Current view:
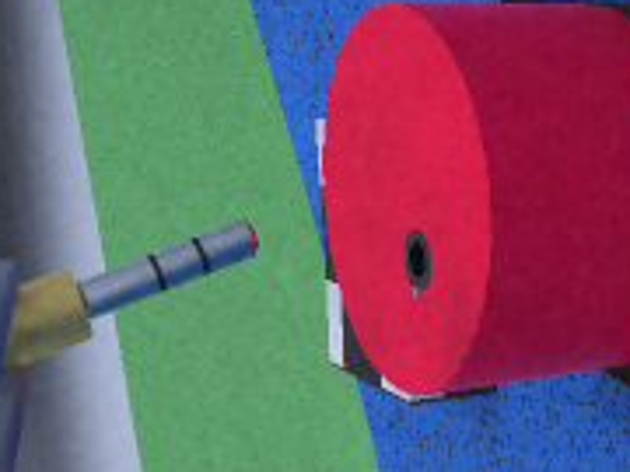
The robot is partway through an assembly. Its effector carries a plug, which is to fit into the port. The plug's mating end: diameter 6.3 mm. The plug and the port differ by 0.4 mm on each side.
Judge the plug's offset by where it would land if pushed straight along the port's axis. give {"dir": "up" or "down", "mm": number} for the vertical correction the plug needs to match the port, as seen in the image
{"dir": "down", "mm": 6.9}
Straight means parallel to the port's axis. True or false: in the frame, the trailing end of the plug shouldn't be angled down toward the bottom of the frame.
True
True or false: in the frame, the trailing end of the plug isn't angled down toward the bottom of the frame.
False
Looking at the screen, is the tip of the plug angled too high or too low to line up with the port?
Too high
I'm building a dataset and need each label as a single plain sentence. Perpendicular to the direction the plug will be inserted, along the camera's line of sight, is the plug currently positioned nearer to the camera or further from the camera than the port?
It is positioned nearer to the camera.
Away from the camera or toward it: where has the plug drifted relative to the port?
Toward it
